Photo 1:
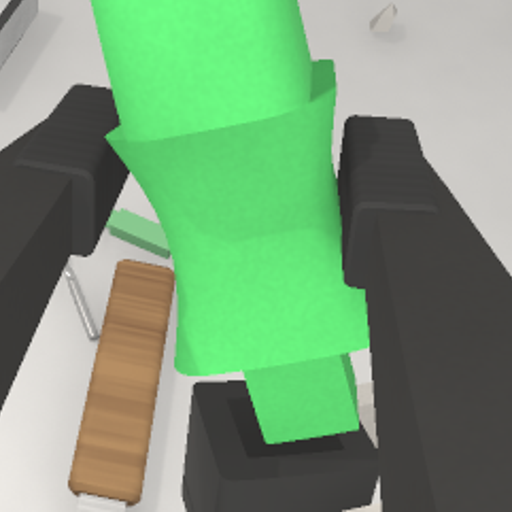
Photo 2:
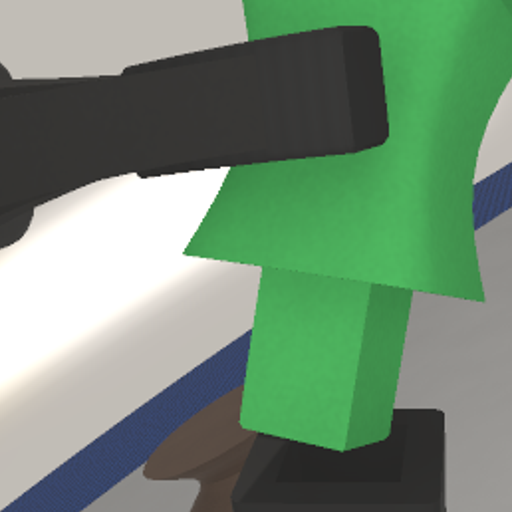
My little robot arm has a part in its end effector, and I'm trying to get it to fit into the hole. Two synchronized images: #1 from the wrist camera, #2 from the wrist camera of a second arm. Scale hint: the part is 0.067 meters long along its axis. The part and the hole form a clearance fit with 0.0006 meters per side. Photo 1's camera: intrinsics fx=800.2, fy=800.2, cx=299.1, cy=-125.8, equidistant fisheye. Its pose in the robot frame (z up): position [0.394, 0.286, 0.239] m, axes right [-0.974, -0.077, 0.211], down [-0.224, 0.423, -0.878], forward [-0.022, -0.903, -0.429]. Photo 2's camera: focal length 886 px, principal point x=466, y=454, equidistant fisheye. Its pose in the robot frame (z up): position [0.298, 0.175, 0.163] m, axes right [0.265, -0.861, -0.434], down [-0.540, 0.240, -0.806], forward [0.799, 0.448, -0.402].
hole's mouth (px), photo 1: x=283, y=424
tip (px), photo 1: x=313, y=413
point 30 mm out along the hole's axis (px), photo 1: x=313, y=252
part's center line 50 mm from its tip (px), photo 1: x=225, y=86
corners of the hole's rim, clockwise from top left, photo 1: x=225, y=398, x=315, y=393, x=345, y=449, x=247, y=458
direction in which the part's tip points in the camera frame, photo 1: [0.22, 0.97, -0.07]
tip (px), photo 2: x=315, y=433
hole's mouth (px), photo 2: x=344, y=451
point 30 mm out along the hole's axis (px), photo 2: x=329, y=197
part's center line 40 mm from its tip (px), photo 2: x=375, y=81
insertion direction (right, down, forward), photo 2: [0.00, 0.88, 0.48]
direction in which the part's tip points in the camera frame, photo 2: [-0.17, 0.97, 0.17]
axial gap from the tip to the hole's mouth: 4.0 mm
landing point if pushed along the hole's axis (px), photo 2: x=318, y=464
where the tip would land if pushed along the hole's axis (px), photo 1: x=309, y=433
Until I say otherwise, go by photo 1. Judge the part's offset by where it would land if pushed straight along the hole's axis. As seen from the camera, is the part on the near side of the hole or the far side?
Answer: near
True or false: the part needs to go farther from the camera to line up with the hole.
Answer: True
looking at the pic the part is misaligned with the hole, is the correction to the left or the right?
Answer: to the left
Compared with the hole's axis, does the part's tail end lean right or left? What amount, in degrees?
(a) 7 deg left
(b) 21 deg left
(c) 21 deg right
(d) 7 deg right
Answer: b
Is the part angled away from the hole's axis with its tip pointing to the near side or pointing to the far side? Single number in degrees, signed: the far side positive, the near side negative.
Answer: -2
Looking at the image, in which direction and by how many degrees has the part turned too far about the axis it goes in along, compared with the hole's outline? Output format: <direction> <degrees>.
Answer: clockwise 18
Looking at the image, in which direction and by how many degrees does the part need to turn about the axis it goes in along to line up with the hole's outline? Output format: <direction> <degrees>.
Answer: counterclockwise 18
